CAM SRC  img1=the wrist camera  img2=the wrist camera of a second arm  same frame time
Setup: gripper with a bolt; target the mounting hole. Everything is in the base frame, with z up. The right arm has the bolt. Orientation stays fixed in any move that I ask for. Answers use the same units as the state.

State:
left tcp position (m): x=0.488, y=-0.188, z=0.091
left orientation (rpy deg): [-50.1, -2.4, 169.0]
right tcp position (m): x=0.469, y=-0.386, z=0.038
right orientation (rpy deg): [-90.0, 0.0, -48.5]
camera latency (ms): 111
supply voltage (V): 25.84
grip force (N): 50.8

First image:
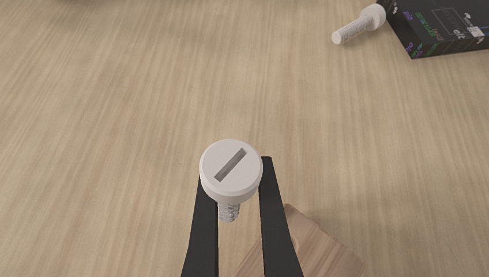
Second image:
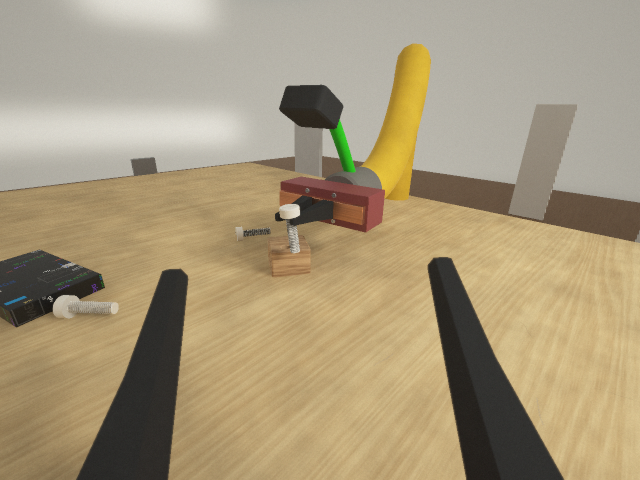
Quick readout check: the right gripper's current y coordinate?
-0.386 m

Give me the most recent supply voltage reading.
25.84 V
